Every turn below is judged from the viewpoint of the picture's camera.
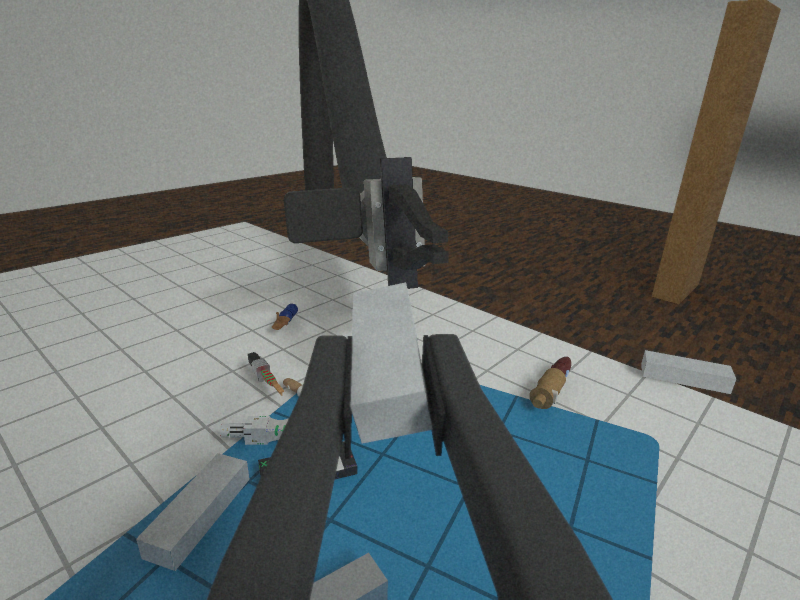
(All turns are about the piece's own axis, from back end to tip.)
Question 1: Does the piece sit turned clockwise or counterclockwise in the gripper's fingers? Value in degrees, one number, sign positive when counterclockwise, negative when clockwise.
+13
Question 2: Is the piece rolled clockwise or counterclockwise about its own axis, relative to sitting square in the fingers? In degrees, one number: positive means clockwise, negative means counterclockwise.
-13
